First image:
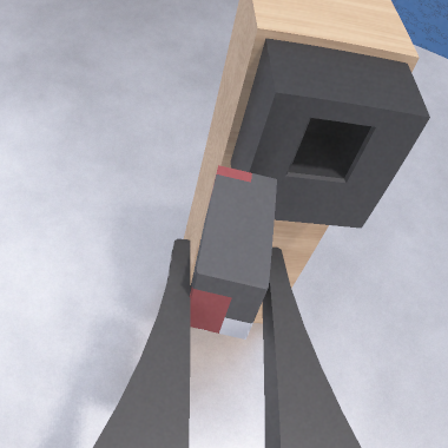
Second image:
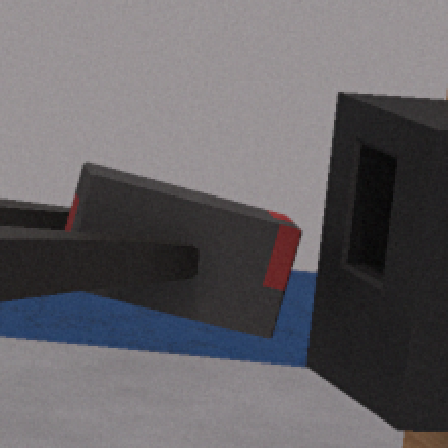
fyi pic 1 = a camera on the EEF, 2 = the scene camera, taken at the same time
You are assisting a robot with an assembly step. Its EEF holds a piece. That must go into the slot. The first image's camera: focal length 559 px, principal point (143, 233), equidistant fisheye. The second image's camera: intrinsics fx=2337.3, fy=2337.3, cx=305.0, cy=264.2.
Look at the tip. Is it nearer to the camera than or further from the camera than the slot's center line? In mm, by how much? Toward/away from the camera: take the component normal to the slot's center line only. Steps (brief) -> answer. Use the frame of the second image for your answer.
The second image: tip at (280, 276), slot at (368, 212)
The first image: tip at (239, 199), slot at (329, 152)
Let g be the gap along the axis, d the offset away from the second image's camera, and s the offset downward in the second image
s ≈ 12.0 mm
In the second image it looks 15.3 mm out along the axis: 0.92 g + 0.4 d - 0.01 s = 15.3
In the first image it looks -26.9 mm across the axis (right is positive): -0.96 d - 0.29 s = -26.9
Solving: g = 6.2 mm, d = 24.4 mm
Answer: Further, 24.4 mm

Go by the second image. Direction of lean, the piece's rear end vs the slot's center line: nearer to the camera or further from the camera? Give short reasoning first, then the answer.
If it were straight, the piece would be seen about 69° from end-on
It's seen about 78° from end-on
Its rear end leans 78 - 69 = 9° further from the camera, so its tip points nearer to the camera
Answer: Further

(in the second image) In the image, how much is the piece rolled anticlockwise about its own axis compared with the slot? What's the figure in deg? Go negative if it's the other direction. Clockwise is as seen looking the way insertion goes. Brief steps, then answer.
Across its tip, its midline runs from (265, 327) to (295, 225)
Matched to the slot, that would run from (265, 327) to (295, 225)
So it's rolled about 0°
Answer: 0

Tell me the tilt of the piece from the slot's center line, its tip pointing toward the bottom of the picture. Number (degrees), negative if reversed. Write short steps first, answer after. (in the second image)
Tip at (280, 276)
30 mm back along its center line: (120, 235)
If it were straight, that would be at (121, 270)
The difference has a component of 35.1 px toward the top of the picture
At about 5.67 px/mm, that's 35.1 / 5.67 = 6.2 mm
Its rear end leans asin(6.2 / 30) = 12° that way, so its tip points toward the bottom of the picture
Answer: 12
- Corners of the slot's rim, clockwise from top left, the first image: (311, 120), (372, 129), (344, 181), (288, 174)
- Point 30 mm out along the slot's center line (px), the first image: (347, 245)
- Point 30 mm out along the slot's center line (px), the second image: (203, 204)
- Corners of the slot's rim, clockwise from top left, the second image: (357, 142), (395, 159), (380, 284), (342, 263)
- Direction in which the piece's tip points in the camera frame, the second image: [0.94, 0.25, 0.22]
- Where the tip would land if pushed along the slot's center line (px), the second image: (311, 277)
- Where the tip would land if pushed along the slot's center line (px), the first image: (238, 182)
